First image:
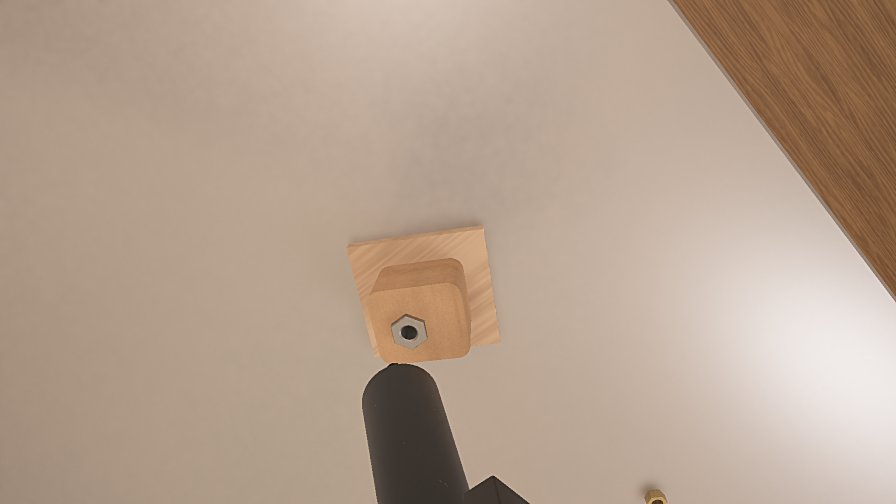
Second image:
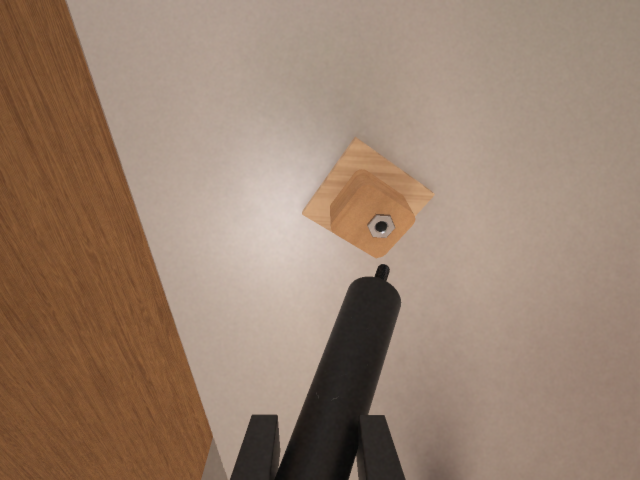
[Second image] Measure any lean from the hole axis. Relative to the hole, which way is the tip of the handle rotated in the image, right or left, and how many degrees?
Right, 19 degrees
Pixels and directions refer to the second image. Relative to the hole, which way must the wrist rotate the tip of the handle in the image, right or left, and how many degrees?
Left, 19 degrees
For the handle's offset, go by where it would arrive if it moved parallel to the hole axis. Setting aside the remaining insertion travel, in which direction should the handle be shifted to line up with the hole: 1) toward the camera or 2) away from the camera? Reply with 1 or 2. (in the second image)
1
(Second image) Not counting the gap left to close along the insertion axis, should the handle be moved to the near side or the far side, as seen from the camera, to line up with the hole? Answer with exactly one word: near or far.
near
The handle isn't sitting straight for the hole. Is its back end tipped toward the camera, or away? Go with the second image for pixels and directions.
Toward
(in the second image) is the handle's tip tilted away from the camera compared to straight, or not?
yes
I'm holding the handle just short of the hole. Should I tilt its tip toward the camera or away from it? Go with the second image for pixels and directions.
Toward the camera.
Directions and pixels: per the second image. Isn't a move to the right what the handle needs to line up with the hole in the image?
Yes
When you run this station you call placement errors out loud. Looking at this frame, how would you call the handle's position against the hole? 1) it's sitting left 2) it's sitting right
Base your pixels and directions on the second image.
1
